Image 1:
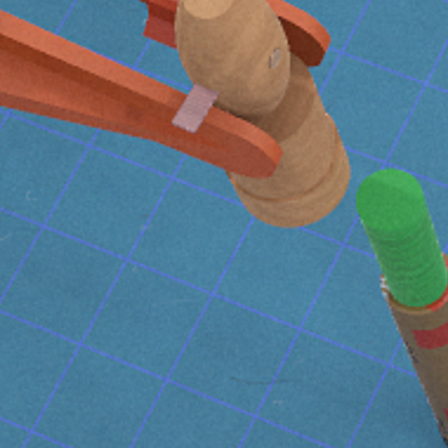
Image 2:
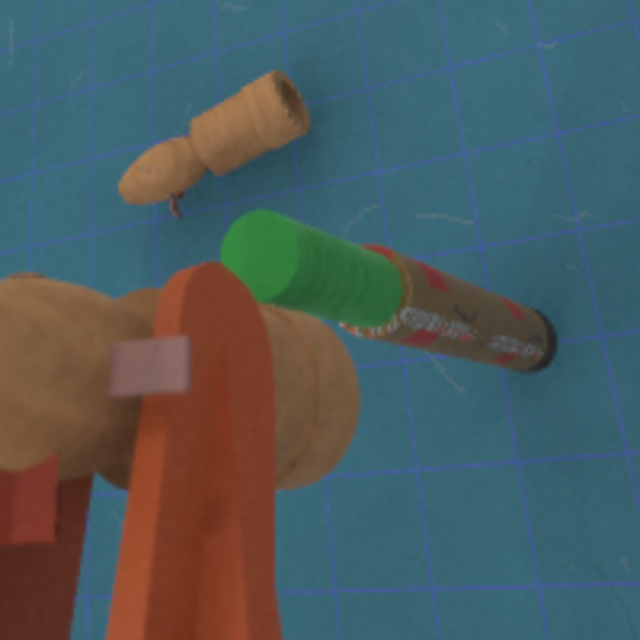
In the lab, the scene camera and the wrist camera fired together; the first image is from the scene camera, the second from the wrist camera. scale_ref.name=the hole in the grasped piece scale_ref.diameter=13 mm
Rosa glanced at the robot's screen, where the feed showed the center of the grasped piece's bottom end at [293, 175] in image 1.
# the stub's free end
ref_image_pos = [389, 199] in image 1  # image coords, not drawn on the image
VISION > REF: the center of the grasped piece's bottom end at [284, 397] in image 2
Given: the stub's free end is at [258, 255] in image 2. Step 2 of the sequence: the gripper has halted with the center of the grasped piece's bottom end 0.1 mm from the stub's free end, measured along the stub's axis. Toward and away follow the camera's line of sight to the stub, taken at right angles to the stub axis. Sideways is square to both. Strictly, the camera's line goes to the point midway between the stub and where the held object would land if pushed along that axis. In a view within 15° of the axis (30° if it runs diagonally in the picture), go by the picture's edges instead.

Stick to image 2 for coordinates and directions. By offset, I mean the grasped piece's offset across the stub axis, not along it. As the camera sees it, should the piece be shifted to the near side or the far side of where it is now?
the far side
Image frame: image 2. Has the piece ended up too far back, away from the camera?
No
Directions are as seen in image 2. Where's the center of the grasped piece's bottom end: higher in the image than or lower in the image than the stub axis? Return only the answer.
Lower
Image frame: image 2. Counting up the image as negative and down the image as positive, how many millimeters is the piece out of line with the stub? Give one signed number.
+16.5 mm
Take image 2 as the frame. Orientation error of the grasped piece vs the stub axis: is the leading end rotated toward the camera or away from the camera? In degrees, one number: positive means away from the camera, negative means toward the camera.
0
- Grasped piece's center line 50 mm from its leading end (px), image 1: [227, 35]
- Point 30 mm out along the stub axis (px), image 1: [361, 122]
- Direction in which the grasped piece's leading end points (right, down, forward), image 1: [0.04, 0.35, 0.94]
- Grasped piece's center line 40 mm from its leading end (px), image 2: [85, 381]
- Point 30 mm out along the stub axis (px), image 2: [127, 213]
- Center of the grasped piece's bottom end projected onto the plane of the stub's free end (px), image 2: [285, 397]
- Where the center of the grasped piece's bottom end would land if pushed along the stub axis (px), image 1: [293, 176]
